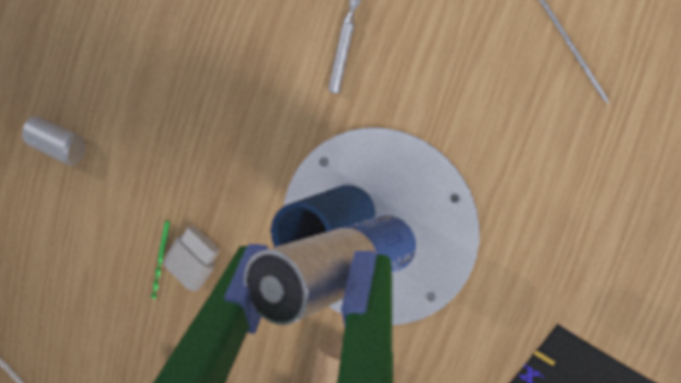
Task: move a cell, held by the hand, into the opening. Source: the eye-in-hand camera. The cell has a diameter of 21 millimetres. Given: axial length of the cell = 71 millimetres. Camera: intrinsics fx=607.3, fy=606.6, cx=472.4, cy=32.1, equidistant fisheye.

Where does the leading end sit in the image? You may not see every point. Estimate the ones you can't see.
(390, 243)

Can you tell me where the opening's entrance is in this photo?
(300, 234)

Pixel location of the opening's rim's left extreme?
(276, 232)

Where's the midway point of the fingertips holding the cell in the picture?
(313, 265)

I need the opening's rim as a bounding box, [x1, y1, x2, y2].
[276, 208, 325, 260]

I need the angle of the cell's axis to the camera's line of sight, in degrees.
29 degrees

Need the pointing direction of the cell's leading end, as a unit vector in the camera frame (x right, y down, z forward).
[0.32, 0.13, 0.94]

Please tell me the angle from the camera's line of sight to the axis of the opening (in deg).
26 degrees

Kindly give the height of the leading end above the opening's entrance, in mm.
8.5 mm

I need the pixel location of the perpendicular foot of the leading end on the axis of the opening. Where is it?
(291, 239)

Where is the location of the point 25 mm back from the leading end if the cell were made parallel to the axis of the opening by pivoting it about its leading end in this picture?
(370, 259)

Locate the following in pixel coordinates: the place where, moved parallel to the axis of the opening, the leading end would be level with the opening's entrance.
(396, 238)

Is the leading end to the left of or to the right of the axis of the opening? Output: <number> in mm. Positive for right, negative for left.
38.8

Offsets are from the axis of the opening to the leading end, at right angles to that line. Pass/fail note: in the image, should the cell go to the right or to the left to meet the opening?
To the left

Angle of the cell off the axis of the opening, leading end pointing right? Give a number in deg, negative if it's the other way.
12

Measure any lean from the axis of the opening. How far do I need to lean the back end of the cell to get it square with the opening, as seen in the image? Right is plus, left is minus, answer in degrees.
12°

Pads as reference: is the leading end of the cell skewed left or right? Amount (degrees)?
right, 19 degrees
